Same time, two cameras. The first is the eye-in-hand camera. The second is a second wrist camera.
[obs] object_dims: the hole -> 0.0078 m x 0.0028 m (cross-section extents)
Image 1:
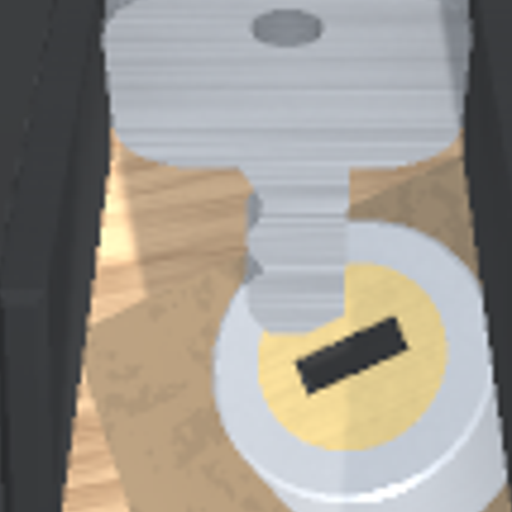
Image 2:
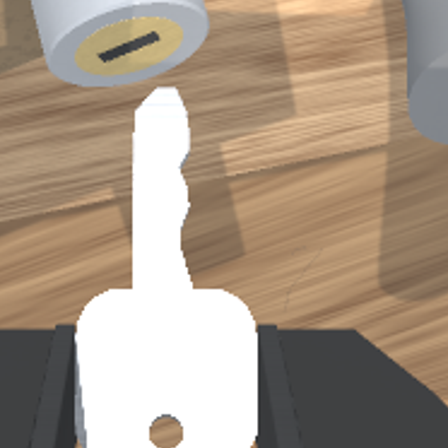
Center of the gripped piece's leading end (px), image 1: (287, 317)
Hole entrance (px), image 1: (351, 355)
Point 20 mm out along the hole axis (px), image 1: (279, 253)
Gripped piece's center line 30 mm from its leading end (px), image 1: (287, 97)
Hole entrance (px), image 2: (129, 47)
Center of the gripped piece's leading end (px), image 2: (166, 91)
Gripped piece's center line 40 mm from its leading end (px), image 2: (166, 427)
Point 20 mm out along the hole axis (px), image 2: (170, 196)
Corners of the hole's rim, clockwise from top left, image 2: (96, 54), (154, 30), (162, 39), (104, 63)
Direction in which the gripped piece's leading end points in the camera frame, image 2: [0.00, -0.97, 0.26]
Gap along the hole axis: 7 mm
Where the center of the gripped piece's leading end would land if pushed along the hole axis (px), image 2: (152, 44)
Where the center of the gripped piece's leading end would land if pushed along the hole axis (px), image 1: (310, 348)
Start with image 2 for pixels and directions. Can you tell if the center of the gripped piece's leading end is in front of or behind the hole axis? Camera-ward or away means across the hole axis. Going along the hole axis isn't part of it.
Behind
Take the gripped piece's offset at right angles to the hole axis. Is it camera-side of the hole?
No.
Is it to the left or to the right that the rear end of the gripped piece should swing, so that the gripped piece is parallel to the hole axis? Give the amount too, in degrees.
Right, 15°
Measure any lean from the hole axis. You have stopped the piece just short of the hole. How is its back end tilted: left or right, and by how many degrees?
Left, 15°
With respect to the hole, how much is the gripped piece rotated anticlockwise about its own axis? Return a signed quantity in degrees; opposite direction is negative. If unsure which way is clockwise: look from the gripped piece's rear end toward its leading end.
-20
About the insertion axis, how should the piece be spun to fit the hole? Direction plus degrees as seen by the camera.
CCW 20°
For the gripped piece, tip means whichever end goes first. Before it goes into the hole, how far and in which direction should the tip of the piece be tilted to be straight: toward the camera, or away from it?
4° away from the camera
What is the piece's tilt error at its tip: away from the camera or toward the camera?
The tip is off by 4° toward the camera.
